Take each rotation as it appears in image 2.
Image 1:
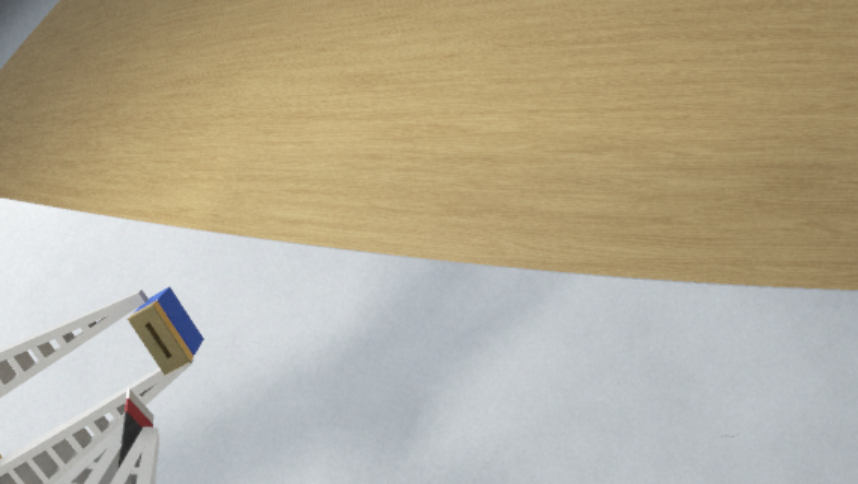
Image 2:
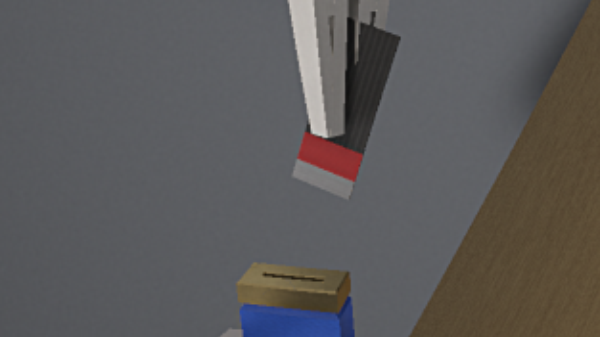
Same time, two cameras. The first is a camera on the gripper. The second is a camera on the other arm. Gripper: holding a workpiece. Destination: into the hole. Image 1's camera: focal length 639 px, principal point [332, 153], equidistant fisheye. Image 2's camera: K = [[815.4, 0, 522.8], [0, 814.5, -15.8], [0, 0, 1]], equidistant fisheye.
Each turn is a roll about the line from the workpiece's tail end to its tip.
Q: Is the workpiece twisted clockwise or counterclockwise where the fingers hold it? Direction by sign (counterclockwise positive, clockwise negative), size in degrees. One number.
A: 28
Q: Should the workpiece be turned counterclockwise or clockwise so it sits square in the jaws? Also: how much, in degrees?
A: clockwise, 28°
